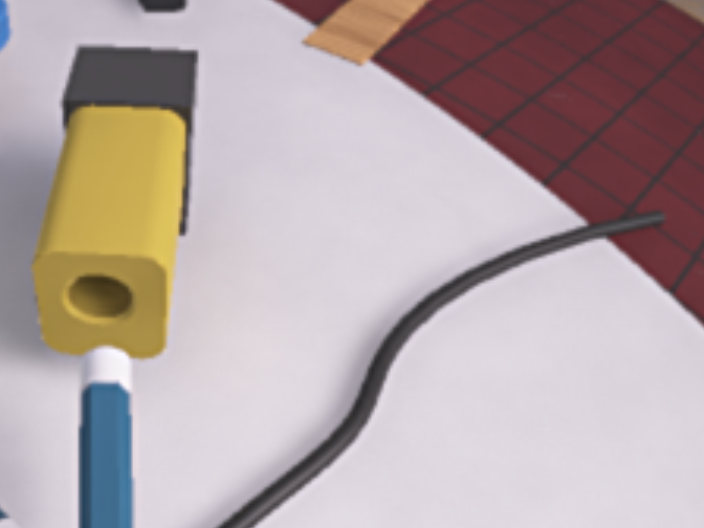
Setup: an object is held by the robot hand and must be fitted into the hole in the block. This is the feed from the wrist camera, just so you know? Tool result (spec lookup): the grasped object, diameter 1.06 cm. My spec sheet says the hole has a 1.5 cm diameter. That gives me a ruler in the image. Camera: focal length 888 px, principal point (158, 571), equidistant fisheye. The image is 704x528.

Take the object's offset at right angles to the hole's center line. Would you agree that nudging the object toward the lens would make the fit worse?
Yes
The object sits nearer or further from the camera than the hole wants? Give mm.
Nearer, 2.1 mm.
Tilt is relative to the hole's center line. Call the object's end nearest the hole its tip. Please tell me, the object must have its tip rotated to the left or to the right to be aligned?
To the right.
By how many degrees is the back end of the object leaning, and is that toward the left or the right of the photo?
7°, toward the right.
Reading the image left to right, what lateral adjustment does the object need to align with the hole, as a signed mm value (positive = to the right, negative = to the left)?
-3.4 mm
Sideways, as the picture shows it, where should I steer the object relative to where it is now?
Further left
